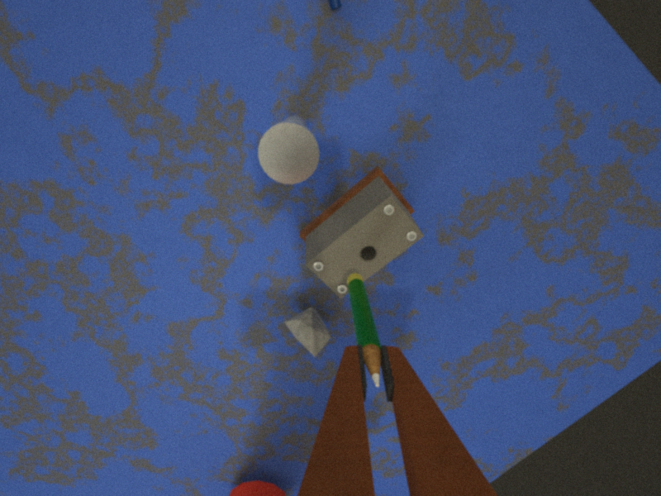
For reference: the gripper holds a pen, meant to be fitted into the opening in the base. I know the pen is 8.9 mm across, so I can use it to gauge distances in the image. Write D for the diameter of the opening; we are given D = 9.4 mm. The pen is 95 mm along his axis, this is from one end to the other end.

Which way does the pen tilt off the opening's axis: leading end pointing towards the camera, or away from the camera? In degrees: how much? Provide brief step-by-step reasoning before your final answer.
Leading end at (354, 280)
50 mm back along its center line: (363, 321)
If it were straight, that would be at (366, 338)
The difference has a component of 16.6 px towards the camera
At about 1.81 px/mm, that's 16.6 / 1.81 = 9.2 mm
Its rear end leans asin(9.2 / 50) = 11° that way, so its leading end points away from the camera
Answer: away, 11°
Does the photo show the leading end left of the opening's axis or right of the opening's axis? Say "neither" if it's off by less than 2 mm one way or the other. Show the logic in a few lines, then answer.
Leading end at (354, 280), opening at (368, 254)
Gap along the axis ≈ 12.2 mm
Pushed straight in, it lands at (352, 269)
Its miss has a component of 19.2 px left
Scale that way ≈ 1.71 px/mm
Offset = 19.2 / 1.71 = 11.2 mm
Answer: left
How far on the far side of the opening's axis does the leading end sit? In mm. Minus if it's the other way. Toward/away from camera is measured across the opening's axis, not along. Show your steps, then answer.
Leading end at (354, 280), opening at (368, 254)
Gap along the axis ≈ 12.2 mm
Pushed straight in, it lands at (352, 269)
Its miss has a component of 10.8 px away from the camera
Scale that way ≈ 1.49 px/mm
Offset = 10.8 / 1.49 = 7.2 mm
Answer: 7.2
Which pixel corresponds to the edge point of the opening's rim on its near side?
(367, 247)
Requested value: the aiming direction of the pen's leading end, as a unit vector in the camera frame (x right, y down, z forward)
[-0.02, -0.28, 0.96]
